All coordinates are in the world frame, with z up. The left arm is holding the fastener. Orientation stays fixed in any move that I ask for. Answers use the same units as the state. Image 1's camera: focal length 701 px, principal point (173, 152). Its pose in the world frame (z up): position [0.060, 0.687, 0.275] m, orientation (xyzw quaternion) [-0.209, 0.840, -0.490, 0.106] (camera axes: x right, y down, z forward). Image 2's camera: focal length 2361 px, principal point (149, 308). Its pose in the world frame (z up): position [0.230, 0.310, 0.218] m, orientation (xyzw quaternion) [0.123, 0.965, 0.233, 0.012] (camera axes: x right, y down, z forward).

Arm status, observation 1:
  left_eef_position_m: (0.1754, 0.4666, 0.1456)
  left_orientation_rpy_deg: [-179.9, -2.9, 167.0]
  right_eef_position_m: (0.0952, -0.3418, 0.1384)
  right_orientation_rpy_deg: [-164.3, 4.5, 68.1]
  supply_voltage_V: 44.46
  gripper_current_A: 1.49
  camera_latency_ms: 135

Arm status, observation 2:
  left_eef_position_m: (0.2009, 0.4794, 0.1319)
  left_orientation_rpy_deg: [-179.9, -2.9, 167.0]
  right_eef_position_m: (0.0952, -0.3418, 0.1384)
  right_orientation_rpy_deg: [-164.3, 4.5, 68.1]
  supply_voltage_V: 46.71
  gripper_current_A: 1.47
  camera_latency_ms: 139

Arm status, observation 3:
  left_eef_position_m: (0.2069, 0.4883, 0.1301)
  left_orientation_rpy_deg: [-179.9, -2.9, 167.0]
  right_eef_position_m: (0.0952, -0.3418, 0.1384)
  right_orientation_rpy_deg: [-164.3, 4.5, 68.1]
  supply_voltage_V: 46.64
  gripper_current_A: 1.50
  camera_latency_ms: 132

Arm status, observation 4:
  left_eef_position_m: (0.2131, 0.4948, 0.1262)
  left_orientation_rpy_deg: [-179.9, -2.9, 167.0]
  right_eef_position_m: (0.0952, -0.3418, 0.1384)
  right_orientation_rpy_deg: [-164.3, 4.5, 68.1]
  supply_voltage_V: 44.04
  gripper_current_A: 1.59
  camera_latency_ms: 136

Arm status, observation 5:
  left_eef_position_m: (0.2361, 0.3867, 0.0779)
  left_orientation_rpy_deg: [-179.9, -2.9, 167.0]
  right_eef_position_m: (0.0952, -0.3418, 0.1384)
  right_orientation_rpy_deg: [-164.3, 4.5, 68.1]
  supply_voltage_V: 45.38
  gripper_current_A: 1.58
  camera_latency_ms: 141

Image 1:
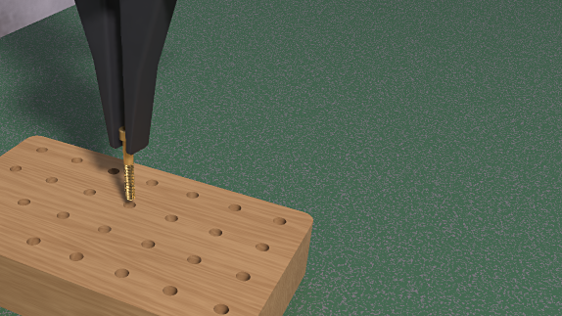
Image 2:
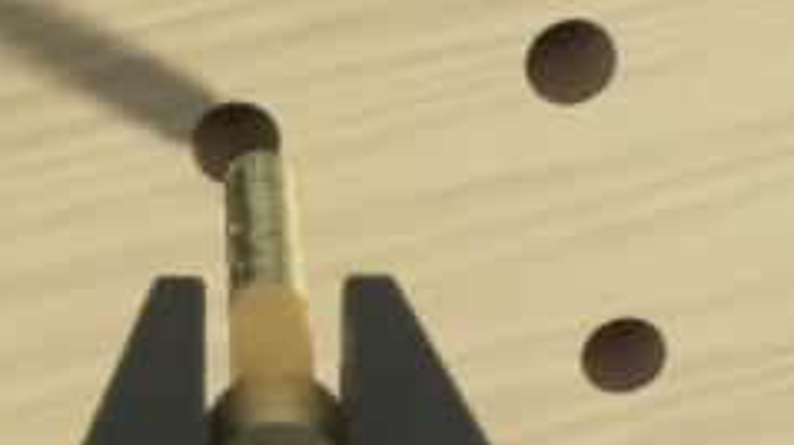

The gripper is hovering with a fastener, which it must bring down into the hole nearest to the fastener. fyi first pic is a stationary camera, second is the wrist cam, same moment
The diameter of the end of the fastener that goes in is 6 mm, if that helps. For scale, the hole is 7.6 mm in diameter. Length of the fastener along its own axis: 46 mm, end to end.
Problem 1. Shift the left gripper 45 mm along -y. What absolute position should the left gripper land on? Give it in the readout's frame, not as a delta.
(0.2361, 0.3417, 0.0779)
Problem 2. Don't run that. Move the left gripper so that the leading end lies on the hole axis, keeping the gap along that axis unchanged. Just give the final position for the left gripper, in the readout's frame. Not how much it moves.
(0.2375, 0.3855, 0.0779)
